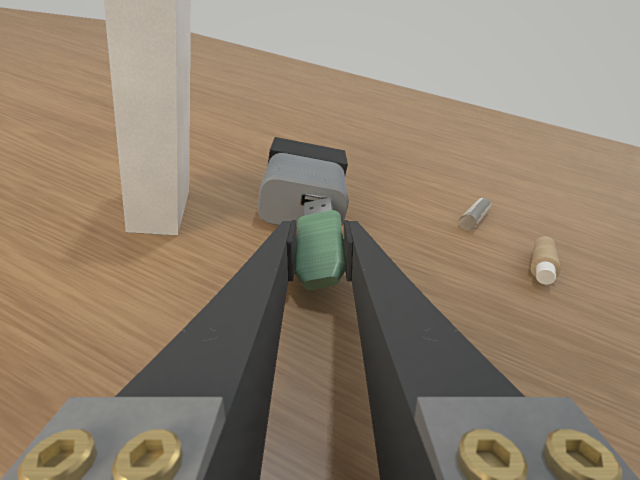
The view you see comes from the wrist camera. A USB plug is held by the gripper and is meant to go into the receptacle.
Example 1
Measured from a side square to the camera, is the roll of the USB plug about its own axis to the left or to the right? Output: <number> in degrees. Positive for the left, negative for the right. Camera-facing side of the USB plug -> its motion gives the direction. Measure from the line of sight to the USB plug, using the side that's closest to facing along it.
12

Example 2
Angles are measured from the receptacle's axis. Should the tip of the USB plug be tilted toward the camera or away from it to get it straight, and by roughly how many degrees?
Away from the camera, 7°

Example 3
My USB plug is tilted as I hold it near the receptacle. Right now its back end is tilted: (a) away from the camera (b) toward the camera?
a

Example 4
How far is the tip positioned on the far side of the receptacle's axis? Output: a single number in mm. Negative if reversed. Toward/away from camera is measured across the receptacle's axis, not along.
1

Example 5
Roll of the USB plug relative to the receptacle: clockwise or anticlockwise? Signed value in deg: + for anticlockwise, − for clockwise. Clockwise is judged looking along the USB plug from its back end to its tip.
25

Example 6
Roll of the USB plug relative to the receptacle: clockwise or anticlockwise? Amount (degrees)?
25° anticlockwise

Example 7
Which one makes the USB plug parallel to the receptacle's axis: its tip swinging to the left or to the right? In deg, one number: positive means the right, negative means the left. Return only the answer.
1

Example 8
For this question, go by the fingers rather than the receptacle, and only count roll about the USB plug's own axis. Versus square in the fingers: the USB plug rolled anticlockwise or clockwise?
anticlockwise

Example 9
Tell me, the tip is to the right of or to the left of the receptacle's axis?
right

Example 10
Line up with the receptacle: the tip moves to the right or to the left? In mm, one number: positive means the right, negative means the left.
-1

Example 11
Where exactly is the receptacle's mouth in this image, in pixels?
(315, 201)

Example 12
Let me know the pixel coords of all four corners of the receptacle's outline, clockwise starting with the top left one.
(302, 194), (330, 199), (328, 209), (300, 204)

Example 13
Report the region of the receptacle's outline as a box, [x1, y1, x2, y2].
[300, 194, 330, 209]

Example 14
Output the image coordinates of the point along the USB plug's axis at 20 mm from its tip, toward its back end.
(319, 230)

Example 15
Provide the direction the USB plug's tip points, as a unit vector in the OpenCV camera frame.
[-0.02, -0.62, 0.79]

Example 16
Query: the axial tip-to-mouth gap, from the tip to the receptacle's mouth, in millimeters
1

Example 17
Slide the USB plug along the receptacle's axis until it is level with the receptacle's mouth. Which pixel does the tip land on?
(318, 203)
